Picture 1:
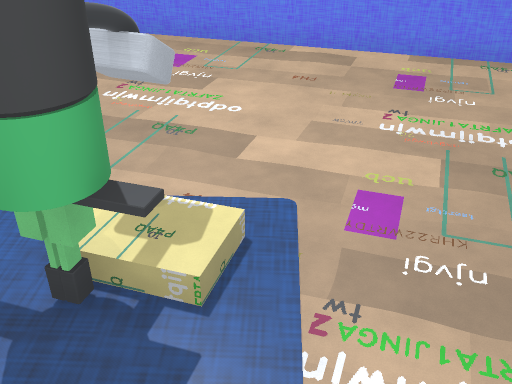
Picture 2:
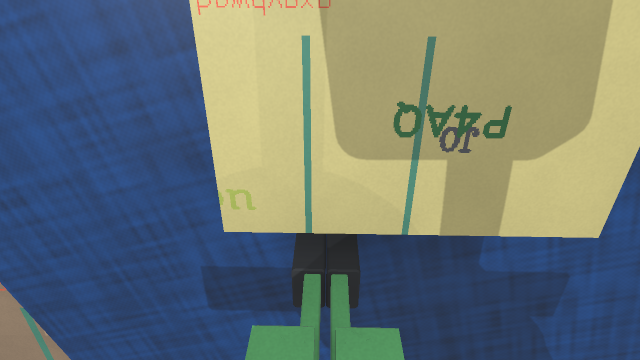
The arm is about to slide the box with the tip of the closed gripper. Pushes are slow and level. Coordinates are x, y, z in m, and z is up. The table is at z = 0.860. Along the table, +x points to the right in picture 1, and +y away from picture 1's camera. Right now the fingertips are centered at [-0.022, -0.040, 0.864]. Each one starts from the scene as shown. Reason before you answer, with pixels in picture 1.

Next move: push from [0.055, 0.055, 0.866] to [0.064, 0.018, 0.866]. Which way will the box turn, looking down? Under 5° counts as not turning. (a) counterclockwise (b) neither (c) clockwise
Center of mass: [151, 239]
Path: [211, 208] to [219, 235]
Looking along the push, its line passes 0.047 m left of the center of mass.
Pushing on the left turns it clockwise.
Answer: c

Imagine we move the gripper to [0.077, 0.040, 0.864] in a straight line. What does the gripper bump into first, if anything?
Path of the gripper's tip: [73, 293] to [238, 221]
Height above the table: 0.004 m to 0.004 m
After 0.012 m, a finger hits the box at [96, 276].
Answer: The box

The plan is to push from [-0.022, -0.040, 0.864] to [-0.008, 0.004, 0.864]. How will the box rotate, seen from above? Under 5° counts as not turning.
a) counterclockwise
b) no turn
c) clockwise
Center of mass: [151, 239]
Path: [73, 293] to [113, 250]
Looking along the push, its line passes 0.024 m left of the center of mass.
Pushing on the left turns it clockwise.
Answer: c
